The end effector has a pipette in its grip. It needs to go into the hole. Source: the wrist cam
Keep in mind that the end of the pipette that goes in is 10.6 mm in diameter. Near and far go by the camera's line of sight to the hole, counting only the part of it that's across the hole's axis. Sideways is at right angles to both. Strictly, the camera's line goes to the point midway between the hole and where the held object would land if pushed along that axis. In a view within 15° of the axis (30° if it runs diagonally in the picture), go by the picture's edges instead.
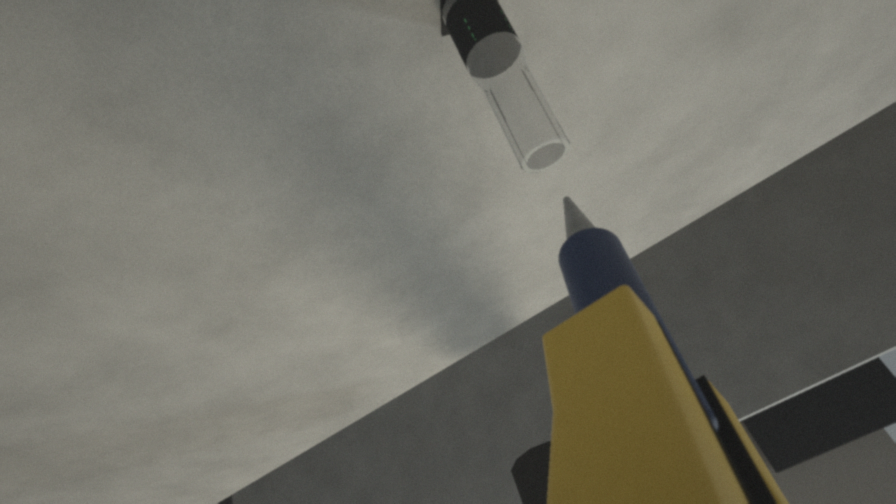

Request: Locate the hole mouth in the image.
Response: (545, 156)

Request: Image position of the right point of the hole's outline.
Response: (564, 146)

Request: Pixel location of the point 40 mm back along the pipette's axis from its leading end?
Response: (598, 274)

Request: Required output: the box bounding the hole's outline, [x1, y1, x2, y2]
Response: [526, 142, 564, 169]

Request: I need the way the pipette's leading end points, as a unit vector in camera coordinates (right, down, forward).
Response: [0.00, -0.51, 0.86]

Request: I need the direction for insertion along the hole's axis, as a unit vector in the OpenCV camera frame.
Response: [-0.33, -0.85, 0.42]

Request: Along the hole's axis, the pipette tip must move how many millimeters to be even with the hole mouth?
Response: 14.9 mm

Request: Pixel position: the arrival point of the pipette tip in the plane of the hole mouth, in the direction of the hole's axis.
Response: (545, 159)

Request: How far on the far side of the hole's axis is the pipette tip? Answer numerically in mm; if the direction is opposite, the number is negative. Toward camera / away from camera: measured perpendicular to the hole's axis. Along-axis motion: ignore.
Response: 1.8

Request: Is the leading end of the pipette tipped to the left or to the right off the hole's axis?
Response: right

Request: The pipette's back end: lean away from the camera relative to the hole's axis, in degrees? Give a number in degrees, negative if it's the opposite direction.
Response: -37.5

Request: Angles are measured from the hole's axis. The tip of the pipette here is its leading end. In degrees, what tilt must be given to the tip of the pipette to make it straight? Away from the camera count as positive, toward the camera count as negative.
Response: -37.5°

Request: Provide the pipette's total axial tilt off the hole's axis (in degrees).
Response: 37.5 degrees
